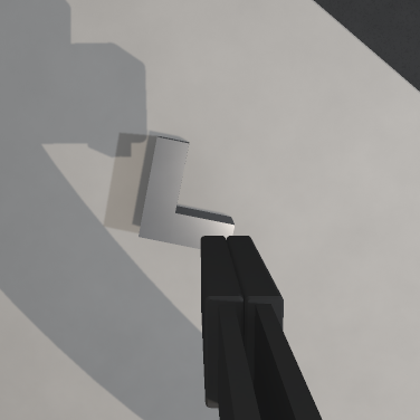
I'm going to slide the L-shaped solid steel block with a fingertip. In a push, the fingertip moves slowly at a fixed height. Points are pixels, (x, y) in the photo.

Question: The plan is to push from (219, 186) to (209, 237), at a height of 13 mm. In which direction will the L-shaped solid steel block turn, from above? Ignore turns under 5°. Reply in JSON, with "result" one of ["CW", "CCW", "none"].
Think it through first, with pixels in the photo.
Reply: In the photo, it goes mostly down.
The center of mass is at (178, 203).
The push's line passes right of the center of mass.
Pushing down, right of the center of mass, turns it clockwise.
Answer: {"result": "CW"}
